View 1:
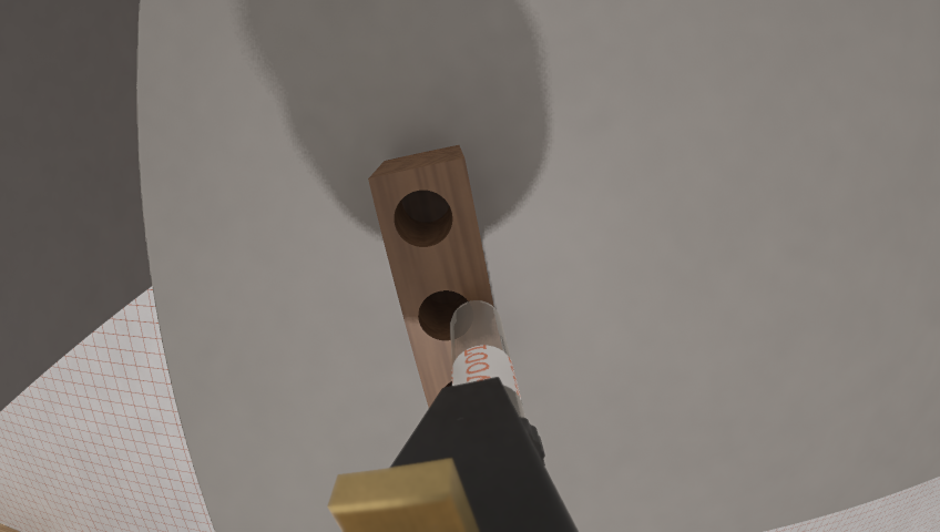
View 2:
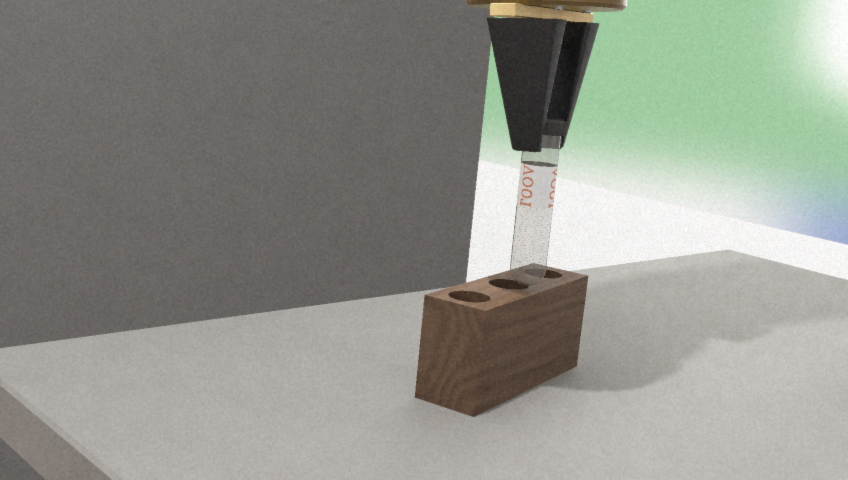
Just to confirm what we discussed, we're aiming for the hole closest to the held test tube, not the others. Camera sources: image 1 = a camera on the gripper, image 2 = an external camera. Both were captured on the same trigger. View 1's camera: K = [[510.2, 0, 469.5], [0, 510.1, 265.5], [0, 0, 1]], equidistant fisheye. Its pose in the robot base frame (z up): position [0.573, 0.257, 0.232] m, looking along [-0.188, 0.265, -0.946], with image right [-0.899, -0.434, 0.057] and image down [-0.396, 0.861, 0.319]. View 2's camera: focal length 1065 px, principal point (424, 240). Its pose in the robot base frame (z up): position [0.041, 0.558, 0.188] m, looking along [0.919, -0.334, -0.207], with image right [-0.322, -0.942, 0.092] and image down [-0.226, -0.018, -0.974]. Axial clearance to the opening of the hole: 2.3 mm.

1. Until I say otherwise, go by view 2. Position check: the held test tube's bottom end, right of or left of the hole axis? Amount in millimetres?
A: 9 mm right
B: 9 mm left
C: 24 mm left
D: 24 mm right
A
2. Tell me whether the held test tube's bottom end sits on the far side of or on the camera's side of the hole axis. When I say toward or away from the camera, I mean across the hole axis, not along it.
camera's side
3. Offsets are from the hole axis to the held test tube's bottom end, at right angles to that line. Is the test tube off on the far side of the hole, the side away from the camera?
No
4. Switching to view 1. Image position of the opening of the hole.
(445, 316)
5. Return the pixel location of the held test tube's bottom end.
(474, 315)
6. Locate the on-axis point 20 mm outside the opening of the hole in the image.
(446, 339)
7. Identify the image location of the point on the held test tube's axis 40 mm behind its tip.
(482, 368)
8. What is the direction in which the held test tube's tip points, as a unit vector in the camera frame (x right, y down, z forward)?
[-0.05, -0.32, 0.95]
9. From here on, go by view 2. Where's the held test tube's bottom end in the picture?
(526, 284)
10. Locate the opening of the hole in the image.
(508, 284)
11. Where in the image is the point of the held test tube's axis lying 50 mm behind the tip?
(536, 189)
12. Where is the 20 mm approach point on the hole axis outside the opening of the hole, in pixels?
(512, 247)
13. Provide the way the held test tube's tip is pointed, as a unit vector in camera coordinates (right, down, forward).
[-0.08, 0.98, 0.20]
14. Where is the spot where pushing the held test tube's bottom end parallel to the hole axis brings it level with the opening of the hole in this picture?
(525, 289)
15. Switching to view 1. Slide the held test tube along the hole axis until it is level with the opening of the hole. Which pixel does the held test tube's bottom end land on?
(474, 313)
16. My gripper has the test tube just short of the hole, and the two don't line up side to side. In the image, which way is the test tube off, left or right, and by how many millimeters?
Right, 11 mm
